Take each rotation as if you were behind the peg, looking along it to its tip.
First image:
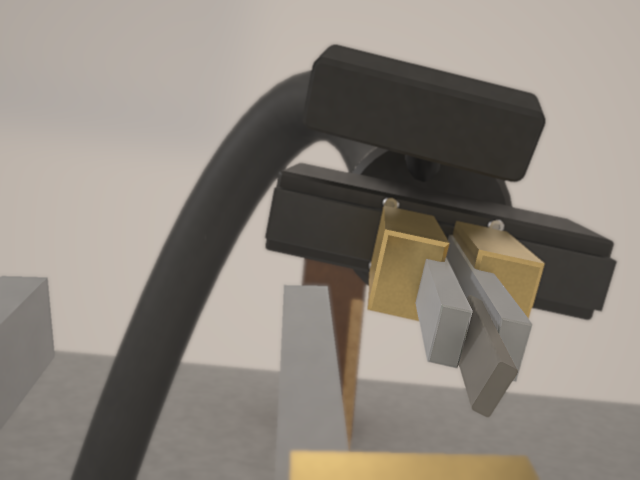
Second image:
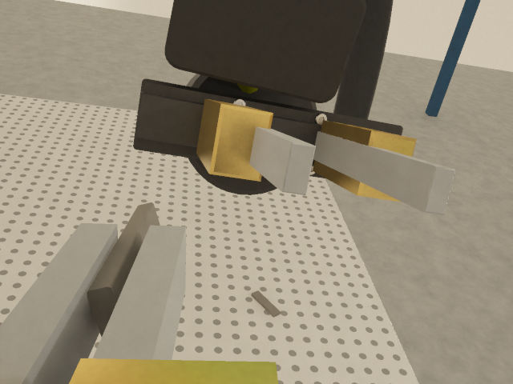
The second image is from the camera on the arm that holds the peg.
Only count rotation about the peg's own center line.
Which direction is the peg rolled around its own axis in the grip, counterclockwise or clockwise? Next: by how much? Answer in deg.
counterclockwise, 15°
